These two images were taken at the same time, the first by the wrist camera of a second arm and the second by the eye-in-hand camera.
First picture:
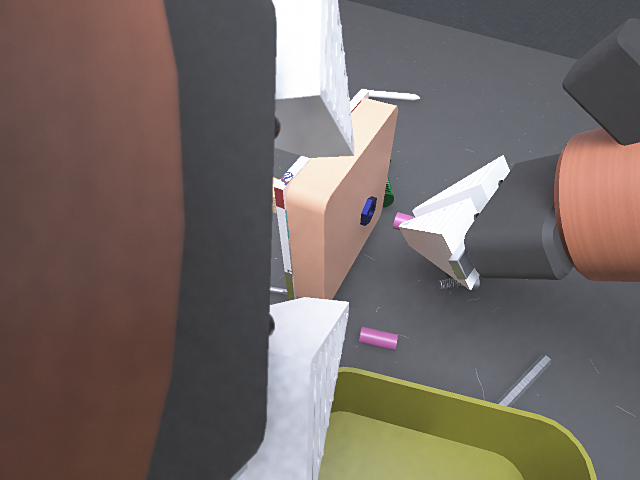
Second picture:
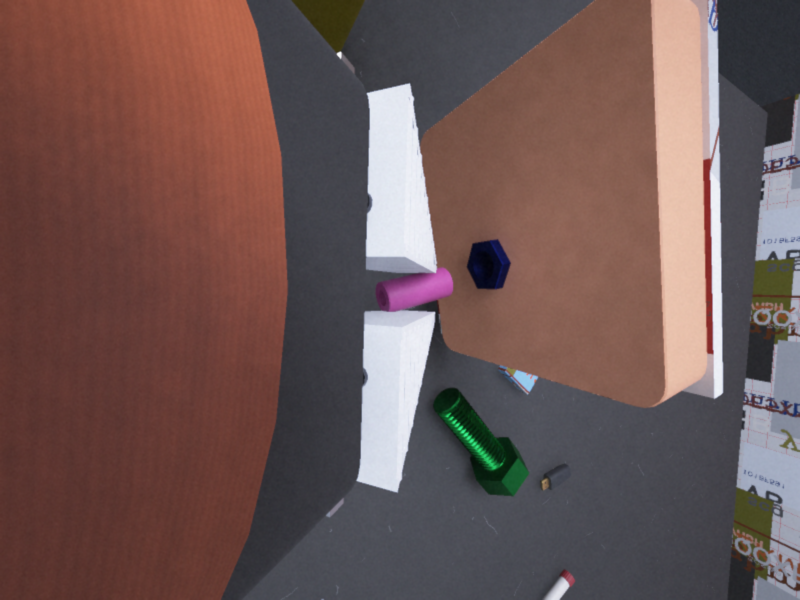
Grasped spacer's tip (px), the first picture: [395, 220]
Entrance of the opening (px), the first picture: [371, 212]
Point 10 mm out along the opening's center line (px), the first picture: [385, 216]
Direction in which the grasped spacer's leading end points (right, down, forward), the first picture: [-0.92, -0.30, 0.27]
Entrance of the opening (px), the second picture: [483, 265]
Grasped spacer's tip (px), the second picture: [443, 282]
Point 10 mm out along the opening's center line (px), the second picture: [463, 269]
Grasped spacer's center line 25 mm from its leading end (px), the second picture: [386, 297]
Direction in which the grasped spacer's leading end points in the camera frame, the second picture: [0.86, -0.24, 0.45]
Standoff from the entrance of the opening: 16.7 mm
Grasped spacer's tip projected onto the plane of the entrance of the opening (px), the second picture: [477, 276]
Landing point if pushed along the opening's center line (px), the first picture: [373, 212]
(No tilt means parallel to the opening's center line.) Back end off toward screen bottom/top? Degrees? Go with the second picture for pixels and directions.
Toward screen bottom, 4°
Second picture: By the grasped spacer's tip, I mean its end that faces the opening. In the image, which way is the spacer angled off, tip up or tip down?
Tip up
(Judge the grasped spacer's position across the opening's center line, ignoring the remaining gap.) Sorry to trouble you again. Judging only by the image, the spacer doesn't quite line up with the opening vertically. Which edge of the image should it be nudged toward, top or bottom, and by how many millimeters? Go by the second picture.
Top, 3.7 mm
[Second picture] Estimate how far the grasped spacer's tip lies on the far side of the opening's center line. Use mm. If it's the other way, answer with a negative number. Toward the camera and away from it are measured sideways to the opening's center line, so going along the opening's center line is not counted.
+4.4
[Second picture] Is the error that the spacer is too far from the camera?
Yes
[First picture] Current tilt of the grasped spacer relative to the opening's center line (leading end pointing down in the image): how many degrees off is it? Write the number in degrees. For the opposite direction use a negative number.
+3
